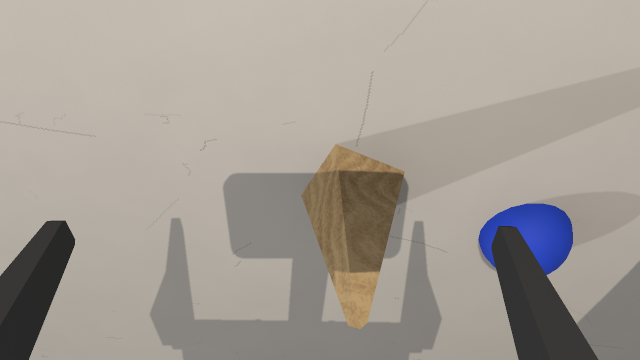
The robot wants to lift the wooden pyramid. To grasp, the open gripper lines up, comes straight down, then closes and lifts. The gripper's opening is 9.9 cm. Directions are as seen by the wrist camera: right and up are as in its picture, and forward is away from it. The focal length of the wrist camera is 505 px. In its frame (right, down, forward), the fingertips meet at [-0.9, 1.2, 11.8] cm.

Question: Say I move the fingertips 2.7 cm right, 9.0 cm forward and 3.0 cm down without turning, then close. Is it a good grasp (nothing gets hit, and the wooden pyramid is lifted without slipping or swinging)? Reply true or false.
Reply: false
